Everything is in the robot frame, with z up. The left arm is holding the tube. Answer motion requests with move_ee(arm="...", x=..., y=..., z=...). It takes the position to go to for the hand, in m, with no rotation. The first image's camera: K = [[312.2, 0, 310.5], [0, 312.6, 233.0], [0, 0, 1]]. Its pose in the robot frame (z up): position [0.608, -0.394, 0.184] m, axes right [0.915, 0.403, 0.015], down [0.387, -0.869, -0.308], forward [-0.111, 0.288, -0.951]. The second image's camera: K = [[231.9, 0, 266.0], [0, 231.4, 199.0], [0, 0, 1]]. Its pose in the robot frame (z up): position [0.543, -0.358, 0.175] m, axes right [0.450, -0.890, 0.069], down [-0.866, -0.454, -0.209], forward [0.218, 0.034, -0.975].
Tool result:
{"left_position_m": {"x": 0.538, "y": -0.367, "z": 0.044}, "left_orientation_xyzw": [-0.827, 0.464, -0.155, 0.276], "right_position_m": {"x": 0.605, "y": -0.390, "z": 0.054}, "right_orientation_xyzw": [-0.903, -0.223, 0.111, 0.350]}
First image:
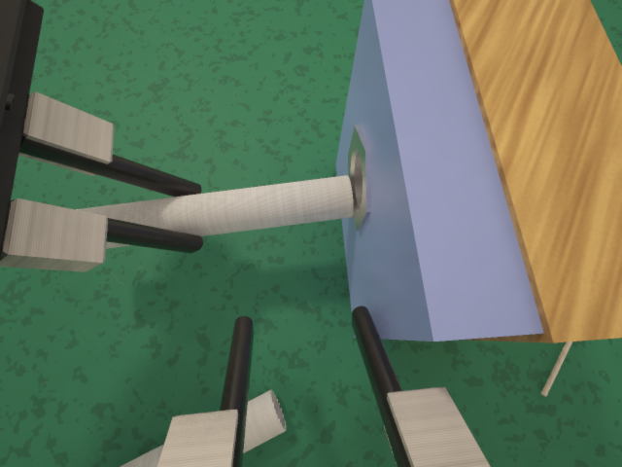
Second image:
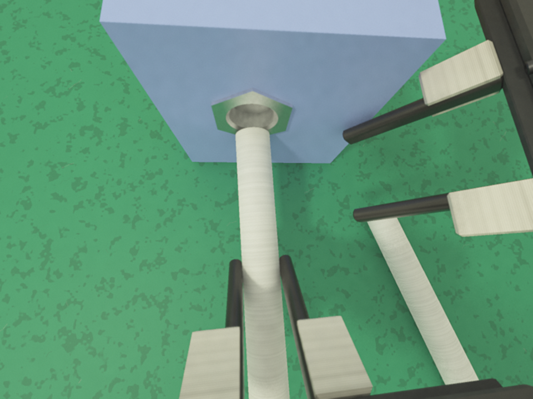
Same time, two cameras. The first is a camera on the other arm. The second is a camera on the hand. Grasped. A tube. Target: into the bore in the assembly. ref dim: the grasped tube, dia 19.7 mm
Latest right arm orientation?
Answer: [-0.903, -0.223, 0.111, 0.350]
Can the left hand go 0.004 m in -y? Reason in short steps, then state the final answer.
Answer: Now at {"x": 0.538, "y": -0.367, "z": 0.044}
Move by {"x": 0.000, "y": -0.004, "z": 0.000}
x: 0.538 + 0.000 = 0.538
y: -0.367 - 0.004 = -0.371
z: 0.044 + 0.000 = 0.044
Answer: move_ee(arm="left", x=0.538, y=-0.371, z=0.044)
